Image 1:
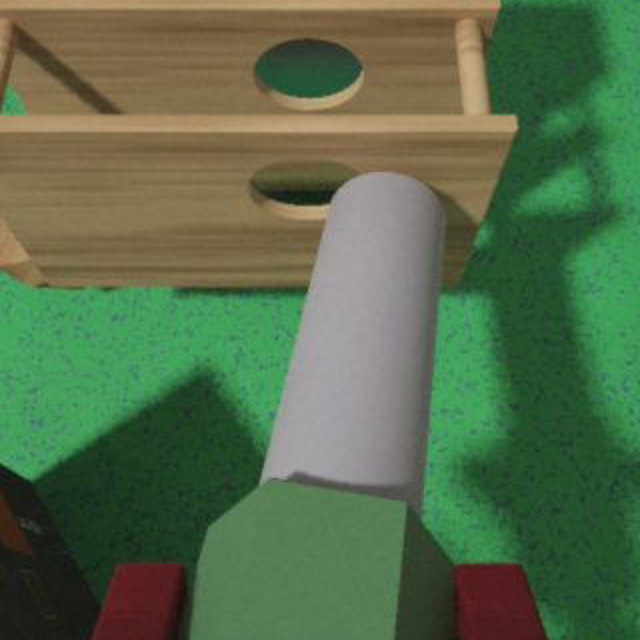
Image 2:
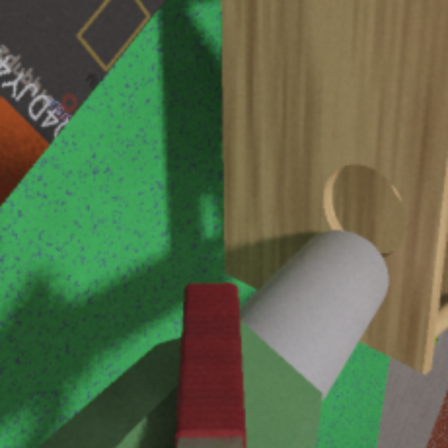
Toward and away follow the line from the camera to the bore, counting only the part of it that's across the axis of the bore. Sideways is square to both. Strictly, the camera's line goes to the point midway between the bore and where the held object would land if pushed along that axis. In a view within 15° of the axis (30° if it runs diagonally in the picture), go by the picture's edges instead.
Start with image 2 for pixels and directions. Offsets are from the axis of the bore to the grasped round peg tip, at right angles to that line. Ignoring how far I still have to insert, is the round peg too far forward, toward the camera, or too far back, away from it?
It's too far back.

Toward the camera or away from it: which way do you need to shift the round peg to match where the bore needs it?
Toward

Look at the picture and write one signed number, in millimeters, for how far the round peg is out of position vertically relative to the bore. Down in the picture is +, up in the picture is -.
+10.3 mm

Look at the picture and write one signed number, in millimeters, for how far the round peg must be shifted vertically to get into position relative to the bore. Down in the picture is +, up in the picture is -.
-10.3 mm

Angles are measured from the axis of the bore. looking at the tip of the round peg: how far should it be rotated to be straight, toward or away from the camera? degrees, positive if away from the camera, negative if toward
-22°

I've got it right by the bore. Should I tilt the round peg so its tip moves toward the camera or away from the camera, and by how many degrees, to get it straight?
Tip toward the camera, 22°

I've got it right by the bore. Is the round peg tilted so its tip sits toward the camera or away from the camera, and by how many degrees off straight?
Tip away from the camera, 22°
